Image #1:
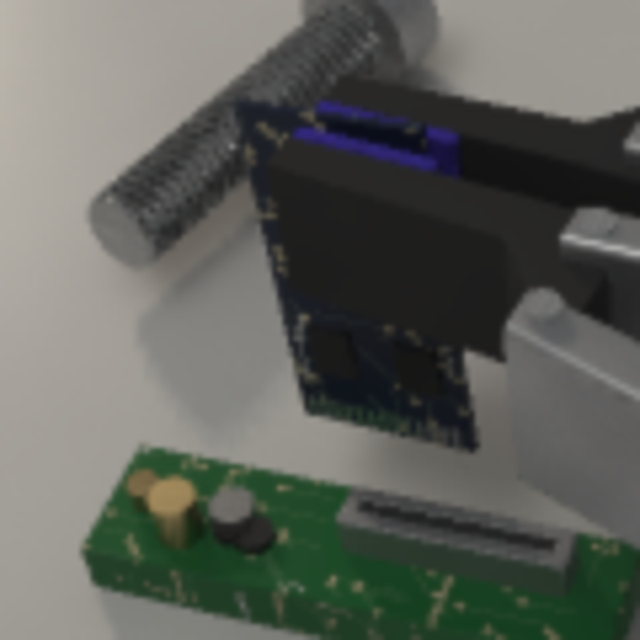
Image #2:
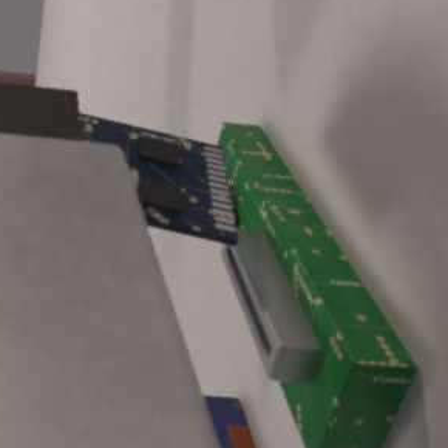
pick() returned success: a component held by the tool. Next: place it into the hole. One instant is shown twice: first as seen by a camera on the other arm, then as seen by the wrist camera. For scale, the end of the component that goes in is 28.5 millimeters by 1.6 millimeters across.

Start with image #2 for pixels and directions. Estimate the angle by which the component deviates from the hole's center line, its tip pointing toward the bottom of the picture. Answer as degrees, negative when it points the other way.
8

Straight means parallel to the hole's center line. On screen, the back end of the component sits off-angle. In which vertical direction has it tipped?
Up

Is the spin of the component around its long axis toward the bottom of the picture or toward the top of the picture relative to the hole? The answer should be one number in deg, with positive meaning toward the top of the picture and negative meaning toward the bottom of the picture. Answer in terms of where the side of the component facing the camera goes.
-8

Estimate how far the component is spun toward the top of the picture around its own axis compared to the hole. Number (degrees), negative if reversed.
-8

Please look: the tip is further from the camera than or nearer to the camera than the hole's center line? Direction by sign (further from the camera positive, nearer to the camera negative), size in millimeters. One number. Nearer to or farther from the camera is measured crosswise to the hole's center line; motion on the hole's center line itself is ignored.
4.9

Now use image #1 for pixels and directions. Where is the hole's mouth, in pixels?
(456, 524)

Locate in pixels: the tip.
(390, 430)

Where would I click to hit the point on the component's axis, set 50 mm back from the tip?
(330, 137)

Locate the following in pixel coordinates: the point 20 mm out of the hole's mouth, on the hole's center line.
(443, 427)

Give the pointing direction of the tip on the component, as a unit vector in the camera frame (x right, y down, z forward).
[0.13, 0.73, 0.67]

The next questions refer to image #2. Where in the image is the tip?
(228, 192)

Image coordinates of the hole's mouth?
(245, 295)

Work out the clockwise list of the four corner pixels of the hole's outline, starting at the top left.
(227, 242), (271, 348), (267, 358), (225, 251)

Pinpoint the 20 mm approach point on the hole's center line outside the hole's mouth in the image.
(135, 285)

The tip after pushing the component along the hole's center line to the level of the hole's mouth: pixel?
(241, 193)

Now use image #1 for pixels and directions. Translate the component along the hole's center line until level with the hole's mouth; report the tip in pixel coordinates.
(392, 442)

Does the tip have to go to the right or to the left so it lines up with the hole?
Right

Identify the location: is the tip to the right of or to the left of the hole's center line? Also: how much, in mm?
Left, 7.3 mm
